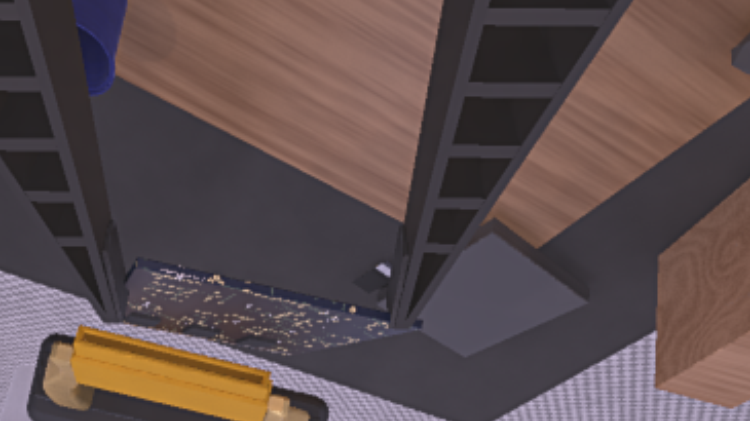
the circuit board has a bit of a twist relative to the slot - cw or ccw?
ccw
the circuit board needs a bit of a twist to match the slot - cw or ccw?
cw
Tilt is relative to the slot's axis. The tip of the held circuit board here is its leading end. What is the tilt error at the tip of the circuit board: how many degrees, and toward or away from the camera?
23° away from the camera
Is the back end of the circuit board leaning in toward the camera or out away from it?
toward
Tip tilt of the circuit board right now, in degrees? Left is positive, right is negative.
+11°
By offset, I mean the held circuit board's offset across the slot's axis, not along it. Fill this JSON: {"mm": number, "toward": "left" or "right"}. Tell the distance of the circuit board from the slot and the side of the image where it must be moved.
{"mm": 7, "toward": "left"}
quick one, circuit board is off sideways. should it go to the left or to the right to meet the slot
to the left
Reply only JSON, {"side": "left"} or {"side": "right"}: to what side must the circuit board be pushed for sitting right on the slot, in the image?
{"side": "left"}
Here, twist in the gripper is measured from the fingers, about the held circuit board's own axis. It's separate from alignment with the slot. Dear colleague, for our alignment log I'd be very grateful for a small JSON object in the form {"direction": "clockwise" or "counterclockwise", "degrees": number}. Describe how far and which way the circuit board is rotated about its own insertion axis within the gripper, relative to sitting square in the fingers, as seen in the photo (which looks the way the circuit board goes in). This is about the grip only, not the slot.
{"direction": "clockwise", "degrees": 7}
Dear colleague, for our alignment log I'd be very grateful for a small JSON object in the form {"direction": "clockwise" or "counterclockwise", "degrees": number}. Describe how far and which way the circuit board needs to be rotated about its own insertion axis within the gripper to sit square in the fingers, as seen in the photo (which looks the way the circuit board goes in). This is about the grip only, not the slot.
{"direction": "counterclockwise", "degrees": 7}
